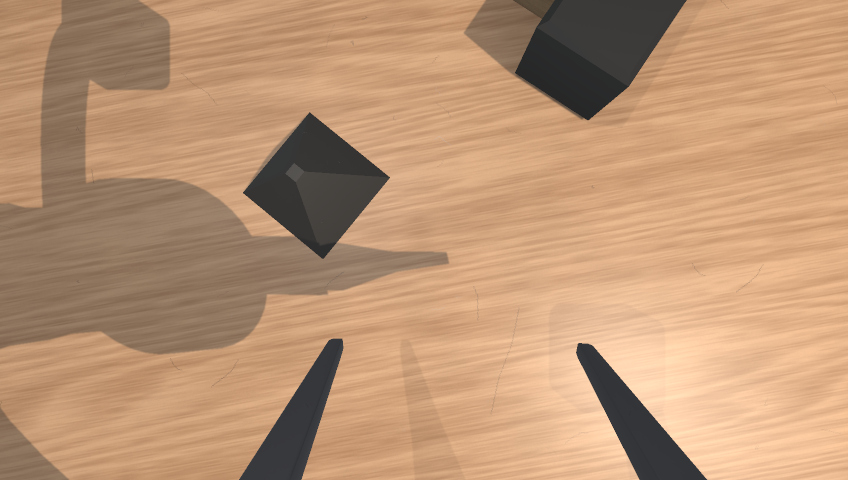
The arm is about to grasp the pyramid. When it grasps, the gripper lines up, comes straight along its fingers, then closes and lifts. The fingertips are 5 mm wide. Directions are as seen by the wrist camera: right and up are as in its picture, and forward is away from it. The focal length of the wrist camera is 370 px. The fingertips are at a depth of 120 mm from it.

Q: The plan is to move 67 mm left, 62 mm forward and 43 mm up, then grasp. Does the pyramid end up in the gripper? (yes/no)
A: no

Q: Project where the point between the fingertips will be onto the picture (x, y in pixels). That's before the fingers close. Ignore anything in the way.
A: [310, 221]

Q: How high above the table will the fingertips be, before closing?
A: 6 mm
